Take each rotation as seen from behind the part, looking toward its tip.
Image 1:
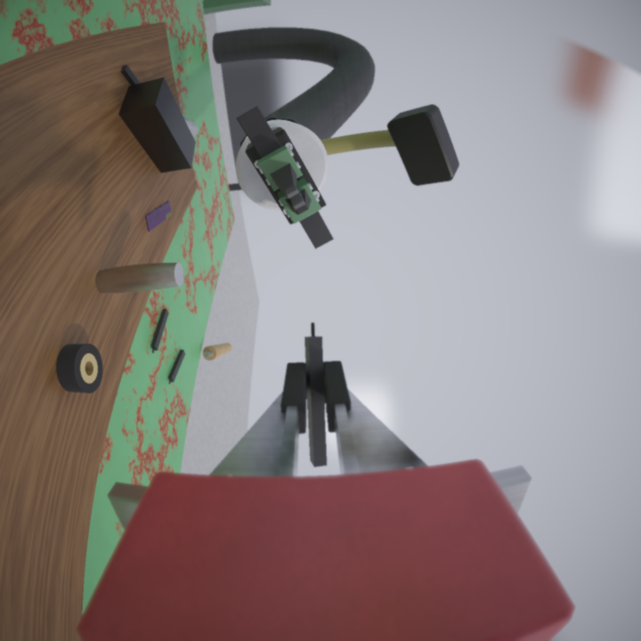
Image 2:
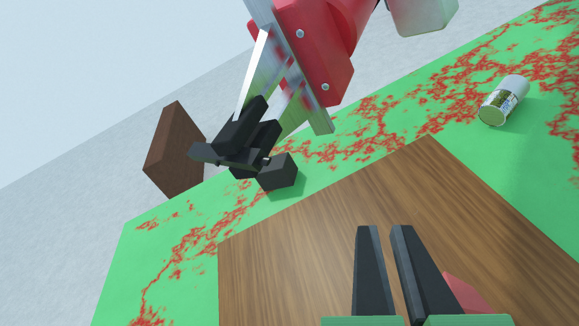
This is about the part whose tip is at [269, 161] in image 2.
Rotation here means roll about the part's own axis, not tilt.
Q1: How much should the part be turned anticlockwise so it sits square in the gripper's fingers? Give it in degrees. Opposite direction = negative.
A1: 13.1
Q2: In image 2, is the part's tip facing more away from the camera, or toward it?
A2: Toward
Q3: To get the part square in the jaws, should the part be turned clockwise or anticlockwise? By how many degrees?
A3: Anticlockwise, 13.1°
